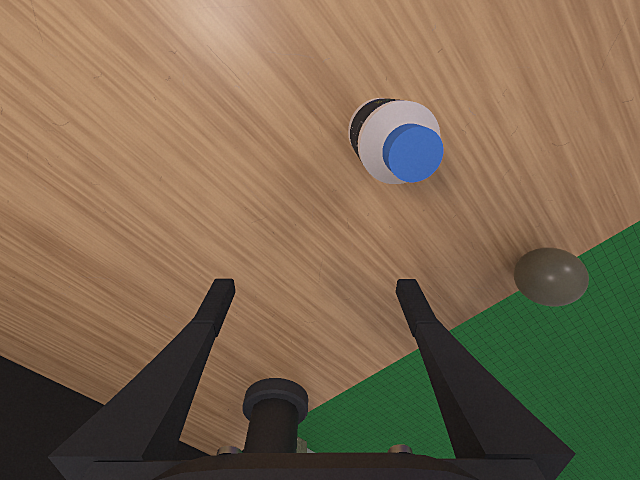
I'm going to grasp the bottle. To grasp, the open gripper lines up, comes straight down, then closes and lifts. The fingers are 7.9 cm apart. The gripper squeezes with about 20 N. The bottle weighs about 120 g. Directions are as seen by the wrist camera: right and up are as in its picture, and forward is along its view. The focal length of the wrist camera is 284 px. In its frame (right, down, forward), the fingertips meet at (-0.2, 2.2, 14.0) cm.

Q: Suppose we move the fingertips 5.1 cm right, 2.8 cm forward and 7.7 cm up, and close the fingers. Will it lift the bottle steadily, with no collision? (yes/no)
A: yes

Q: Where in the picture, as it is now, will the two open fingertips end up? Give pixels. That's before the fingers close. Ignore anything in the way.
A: (336, 146) and (469, 147)

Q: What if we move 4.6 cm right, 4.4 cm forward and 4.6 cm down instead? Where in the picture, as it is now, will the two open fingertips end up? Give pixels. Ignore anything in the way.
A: (327, 346) and (449, 345)

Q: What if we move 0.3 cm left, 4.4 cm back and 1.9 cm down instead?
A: (185, 363) and (421, 363)

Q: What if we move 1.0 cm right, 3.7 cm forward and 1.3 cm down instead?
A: (269, 297) and (396, 297)

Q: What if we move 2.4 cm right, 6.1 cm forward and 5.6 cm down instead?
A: (295, 350) and (407, 350)

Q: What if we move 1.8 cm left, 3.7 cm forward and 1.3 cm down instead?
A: (223, 297) and (351, 297)

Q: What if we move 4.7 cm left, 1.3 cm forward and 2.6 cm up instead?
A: (154, 233) and (302, 234)

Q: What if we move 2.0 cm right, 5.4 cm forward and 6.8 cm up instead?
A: (287, 173) and (403, 174)

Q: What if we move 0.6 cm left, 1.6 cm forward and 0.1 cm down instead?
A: (232, 282) and (376, 283)
